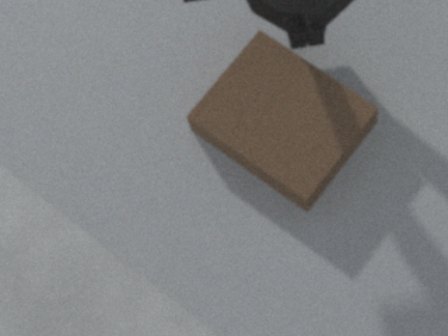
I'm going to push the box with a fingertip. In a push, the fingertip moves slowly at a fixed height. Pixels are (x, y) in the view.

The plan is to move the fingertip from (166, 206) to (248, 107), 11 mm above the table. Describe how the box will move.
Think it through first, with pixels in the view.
In the view, it goes mostly up.
The center of mass is at (283, 119).
The push's line passes left of the center of mass.
Pushing up, left of the center of mass, turns it clockwise.
Answer: It slides, and turns clockwise by about 30° (seen from above).
